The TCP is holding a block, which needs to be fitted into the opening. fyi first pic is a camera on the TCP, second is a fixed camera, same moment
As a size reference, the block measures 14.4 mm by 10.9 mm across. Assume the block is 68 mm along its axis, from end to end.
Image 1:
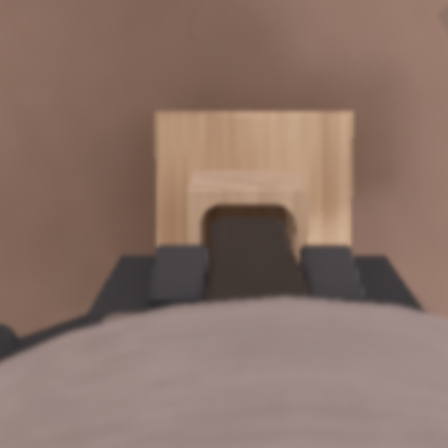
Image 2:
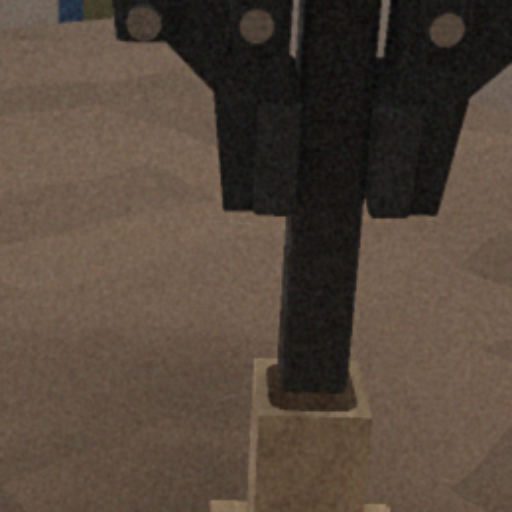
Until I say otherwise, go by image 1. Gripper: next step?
It's lined up and straight, so guide it straight in.
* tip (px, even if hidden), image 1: (247, 263)
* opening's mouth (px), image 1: (247, 263)
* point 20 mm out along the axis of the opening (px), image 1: (250, 287)
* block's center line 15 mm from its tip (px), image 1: (249, 282)
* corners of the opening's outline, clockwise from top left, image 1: (199, 203), (296, 203), (295, 321), (200, 321)
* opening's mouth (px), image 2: (310, 386)
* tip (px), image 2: (311, 375)
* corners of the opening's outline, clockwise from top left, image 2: (265, 362), (348, 364), (359, 412), (269, 410)
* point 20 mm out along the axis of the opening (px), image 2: (318, 275)
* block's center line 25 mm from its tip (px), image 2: (321, 233)
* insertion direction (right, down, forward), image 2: [-0.02, 0.89, 0.45]
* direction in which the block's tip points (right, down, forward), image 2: [-0.02, 0.89, 0.45]
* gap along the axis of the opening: 2.1 mm
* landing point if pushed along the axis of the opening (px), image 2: (310, 386)
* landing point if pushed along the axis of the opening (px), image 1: (247, 261)
